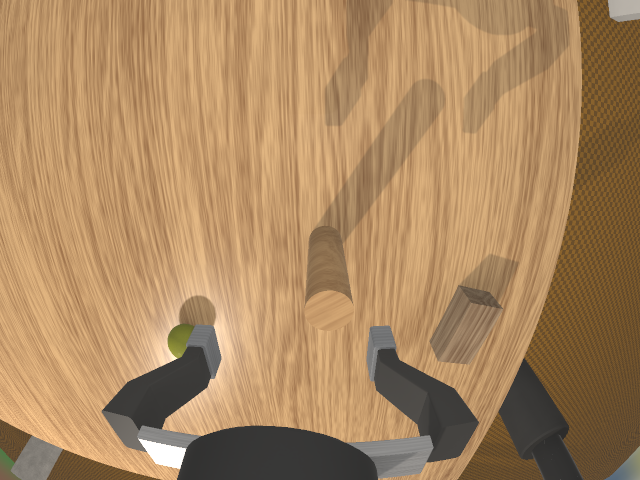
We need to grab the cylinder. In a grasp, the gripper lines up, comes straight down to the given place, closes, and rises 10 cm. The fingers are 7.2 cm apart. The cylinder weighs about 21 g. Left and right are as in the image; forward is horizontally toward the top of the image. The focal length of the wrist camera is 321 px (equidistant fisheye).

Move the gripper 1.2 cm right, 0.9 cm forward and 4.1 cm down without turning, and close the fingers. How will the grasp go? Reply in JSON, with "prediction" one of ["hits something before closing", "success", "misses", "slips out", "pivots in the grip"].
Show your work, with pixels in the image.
Open fingertips: [254, 285] and [380, 284]
Their height above the table: 4.9 cm
Way in: clear.
The fingers overlap it by 3.4 cm from their tips.
Width at the pads: 2.3 cm
Once gripped, the pads press on it head-on.
Weight: about 21 g
Center of mass: [326, 269], 0.5 cm horizontally from the middle of where it's gripped
The pads can hold that.
Answer: {"prediction": "success"}
